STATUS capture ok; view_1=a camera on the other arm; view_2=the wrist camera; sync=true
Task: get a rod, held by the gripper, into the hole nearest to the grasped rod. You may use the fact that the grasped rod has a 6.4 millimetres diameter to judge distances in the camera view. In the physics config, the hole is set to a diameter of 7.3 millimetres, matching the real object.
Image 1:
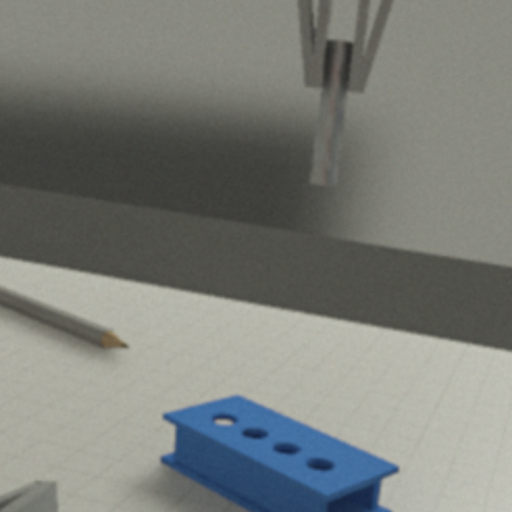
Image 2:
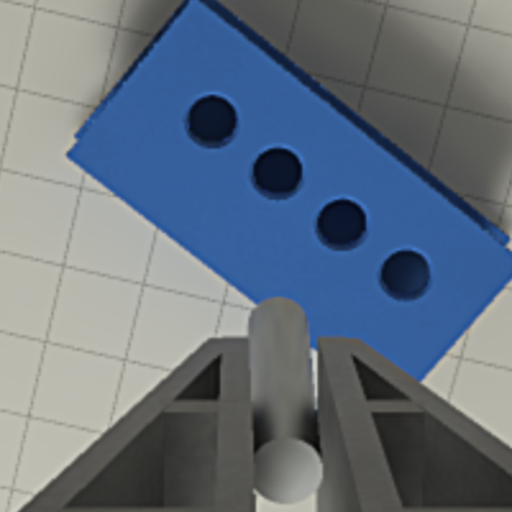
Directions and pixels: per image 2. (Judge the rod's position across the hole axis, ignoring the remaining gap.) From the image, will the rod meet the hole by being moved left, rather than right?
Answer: No

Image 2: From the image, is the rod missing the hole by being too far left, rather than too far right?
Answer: Yes

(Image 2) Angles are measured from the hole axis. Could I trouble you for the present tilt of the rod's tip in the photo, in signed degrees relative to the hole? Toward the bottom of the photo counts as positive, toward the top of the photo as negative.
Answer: -4.1°

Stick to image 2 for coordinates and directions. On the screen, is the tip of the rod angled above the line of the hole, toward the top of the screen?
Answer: Yes
